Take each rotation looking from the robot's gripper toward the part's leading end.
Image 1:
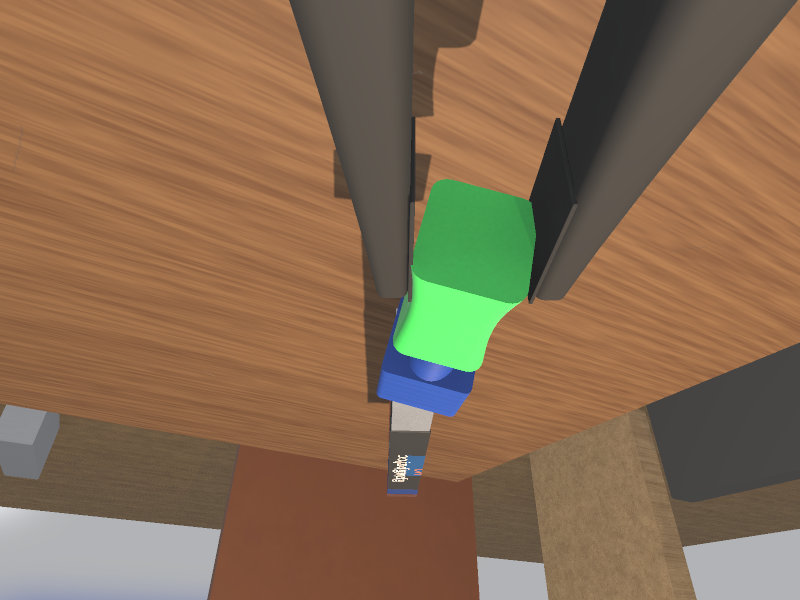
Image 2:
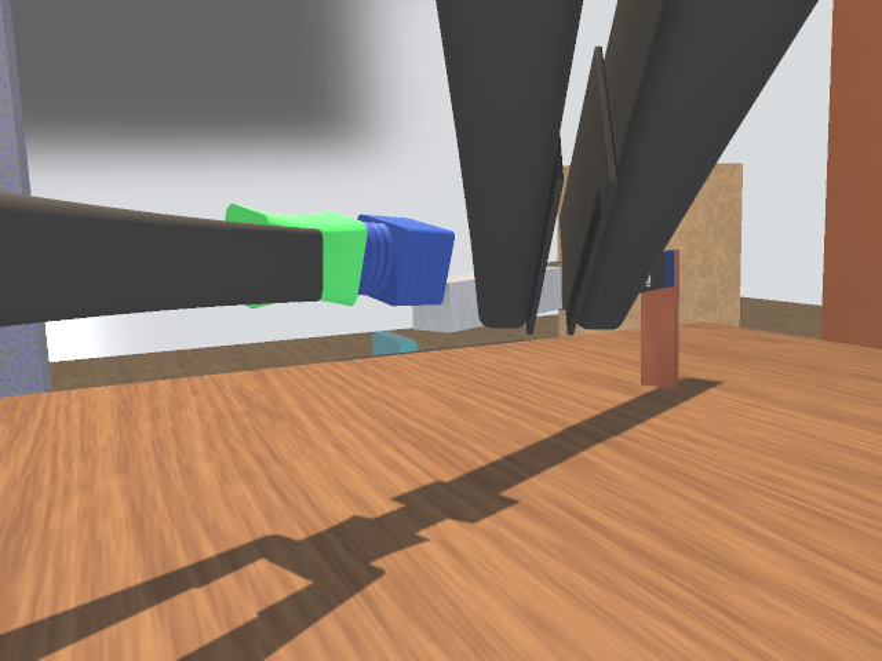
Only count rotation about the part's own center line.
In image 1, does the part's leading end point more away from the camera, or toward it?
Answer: Away

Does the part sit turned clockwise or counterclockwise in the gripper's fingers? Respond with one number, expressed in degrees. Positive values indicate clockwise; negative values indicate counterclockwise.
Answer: +13

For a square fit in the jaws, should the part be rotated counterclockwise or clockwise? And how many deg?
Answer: 13° counterclockwise
